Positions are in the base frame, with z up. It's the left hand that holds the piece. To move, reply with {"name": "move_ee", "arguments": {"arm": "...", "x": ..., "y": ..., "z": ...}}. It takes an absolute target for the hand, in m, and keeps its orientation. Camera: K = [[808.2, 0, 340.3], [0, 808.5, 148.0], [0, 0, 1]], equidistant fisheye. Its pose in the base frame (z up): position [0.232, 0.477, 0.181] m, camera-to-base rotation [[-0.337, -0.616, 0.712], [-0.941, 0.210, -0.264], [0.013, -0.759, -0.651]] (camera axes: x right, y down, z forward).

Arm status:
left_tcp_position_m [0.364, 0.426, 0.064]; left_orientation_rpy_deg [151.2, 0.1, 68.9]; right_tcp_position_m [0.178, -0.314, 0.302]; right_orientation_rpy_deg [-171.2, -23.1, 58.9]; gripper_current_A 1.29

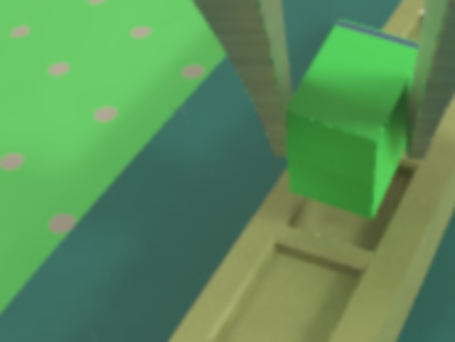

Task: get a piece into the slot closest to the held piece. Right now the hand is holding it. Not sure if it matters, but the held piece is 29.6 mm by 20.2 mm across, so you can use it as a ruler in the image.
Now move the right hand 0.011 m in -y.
{"name": "move_ee", "arguments": {"arm": "right", "x": 0.178, "y": -0.325, "z": 0.302}}

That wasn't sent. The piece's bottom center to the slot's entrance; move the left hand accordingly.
{"name": "move_ee", "arguments": {"arm": "left", "x": 0.364, "y": 0.426, "z": 0.053}}
